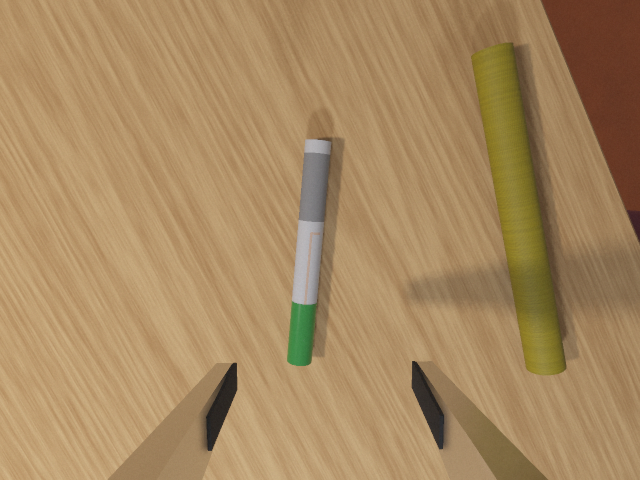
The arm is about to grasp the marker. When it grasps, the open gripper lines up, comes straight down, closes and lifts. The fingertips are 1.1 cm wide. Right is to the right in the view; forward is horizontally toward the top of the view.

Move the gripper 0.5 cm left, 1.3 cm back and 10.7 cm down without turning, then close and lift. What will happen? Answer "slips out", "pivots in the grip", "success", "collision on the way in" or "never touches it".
success

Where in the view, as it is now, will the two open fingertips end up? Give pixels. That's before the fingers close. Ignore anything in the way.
[262, 322] and [368, 321]

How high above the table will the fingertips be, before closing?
0.5 cm

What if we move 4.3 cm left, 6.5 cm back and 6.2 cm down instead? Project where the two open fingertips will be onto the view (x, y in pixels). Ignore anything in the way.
[186, 437] and [308, 436]

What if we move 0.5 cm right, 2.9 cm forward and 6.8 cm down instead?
[269, 270] and [395, 269]

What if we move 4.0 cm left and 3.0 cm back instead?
[140, 445] and [310, 444]

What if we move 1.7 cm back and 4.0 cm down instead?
[254, 373] and [393, 372]
